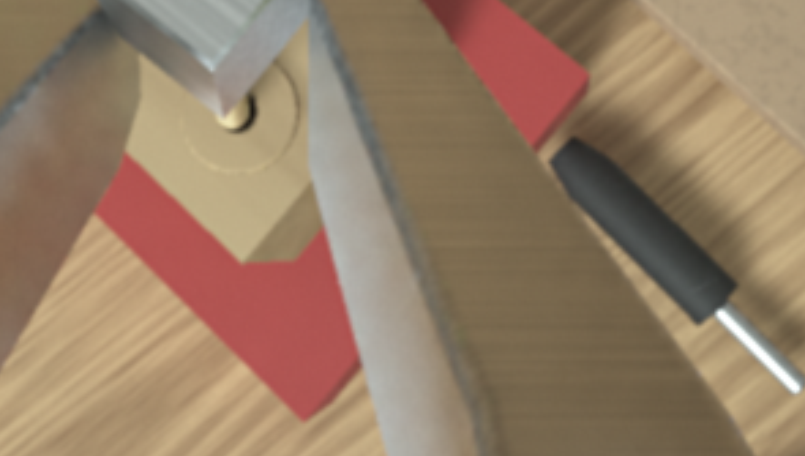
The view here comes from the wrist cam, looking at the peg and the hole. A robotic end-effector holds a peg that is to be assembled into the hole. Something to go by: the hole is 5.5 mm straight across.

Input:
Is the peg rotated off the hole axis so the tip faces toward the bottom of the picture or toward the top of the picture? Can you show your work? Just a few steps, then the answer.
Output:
Tip at [232, 112]
50 mm back along its center line: [213, 12]
If it were straight, that would be at [117, 66]
The difference has a component of 53.0 px toward the top of the picture
At about 9.51 px/mm, that's 53.0 / 9.51 = 5.6 mm
Its rear end leans asin(5.6 / 50) = 6° that way, so its tip points toward the bottom of the picture
=> Down
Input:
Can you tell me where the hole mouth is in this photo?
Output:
[238, 111]
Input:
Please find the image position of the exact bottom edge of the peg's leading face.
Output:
[232, 128]
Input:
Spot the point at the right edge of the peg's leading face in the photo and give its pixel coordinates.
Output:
[248, 112]
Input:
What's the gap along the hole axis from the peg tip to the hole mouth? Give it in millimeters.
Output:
Unclear when looking along the axis: roughly 0 to 11 mm. A look from the side would settle it.
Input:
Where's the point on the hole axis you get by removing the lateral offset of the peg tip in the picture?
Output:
[235, 109]
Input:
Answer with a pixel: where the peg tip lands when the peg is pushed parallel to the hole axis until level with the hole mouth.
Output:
[235, 113]
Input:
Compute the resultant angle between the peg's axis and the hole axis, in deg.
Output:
13°
